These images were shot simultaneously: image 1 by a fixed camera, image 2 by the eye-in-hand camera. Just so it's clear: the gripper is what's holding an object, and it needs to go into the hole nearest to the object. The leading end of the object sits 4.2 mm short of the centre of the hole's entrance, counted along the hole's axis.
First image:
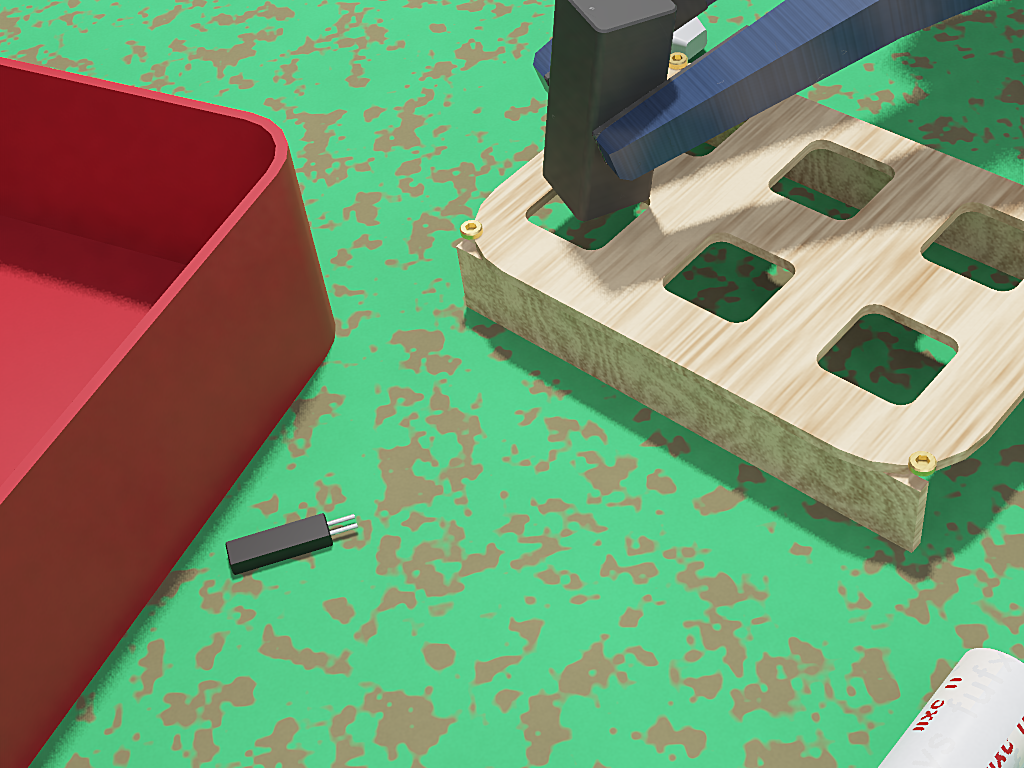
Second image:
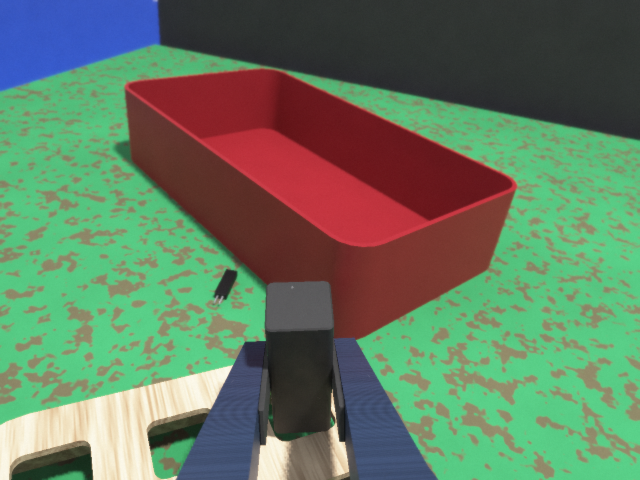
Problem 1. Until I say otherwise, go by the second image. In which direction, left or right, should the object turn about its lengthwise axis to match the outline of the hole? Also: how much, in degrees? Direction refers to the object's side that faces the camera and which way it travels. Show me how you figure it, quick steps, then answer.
Across its tip, its midline runs from (275, 409) to (327, 406)
Matched to the hole, that would run from (277, 417) to (325, 399)
So it's rolled about 20° left
Answer: 20 degrees right
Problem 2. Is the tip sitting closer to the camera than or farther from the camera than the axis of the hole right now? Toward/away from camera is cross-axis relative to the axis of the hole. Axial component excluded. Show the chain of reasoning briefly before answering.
The second image: tip at (301, 408), hole at (297, 409)
The first image: tip at (595, 186), hole at (587, 208)
Let g be the gap along the axis, d the offset away from the second image's camera, and s the offset to the right in the second image
s ≈ 1.4 mm
In the second image it looks 0.5 mm out along the axis: 0.63 g + 0.78 d = 0.5
In the first image it looks 4.7 mm out along the axis: 0.76 g - 0.22 d + 0.61 s = 4.7
Solving: g = 4.3 mm, d = -2.8 mm
Answer: Closer
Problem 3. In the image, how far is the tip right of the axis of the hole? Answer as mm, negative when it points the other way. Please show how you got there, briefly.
Tip at (301, 408), hole at (297, 409)
Gap along the axis ≈ 4.2 mm
Pushed straight in, it lands at (300, 416)
Its miss has a component of 4.0 px right
Scale that way ≈ 2.9 px/mm
Offset = 4.0 / 2.9 = 1.4 mm
Answer: 1.4
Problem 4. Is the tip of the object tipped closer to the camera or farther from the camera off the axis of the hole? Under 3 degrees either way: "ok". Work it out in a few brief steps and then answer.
Tip at (301, 408)
50 mm back along its center line: (298, 305)
If it were straight, that would be at (317, 292)
The difference has a component of 13.5 px closer to the camera
At about 2.26 px/mm, that's 13.5 / 2.26 = 6.0 mm
Its back end leans asin(6.0 / 50) = 7° that way, so its tip points farther from the camera
Answer: Farther
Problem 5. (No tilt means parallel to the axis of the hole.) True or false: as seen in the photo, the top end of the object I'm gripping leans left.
True
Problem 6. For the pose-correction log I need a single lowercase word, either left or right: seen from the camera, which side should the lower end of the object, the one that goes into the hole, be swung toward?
left
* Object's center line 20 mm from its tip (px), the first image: (603, 115)
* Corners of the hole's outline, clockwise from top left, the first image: (518, 216), (581, 164), (657, 199), (594, 254)
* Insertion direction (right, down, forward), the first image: [0.10, 0.68, 0.72]
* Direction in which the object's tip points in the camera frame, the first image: [-0.04, 0.65, 0.76]
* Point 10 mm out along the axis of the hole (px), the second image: (300, 389)
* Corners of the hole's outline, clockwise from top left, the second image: (257, 393), (314, 378), (339, 425), (278, 444)
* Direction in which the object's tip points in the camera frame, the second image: [-0.01, 0.77, 0.63]
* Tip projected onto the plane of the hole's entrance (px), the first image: (596, 200)
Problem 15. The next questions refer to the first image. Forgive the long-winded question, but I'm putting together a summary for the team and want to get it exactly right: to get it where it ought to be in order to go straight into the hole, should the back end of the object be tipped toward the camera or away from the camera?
Away
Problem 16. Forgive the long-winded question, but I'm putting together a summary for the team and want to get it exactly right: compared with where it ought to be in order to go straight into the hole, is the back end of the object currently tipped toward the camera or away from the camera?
Toward
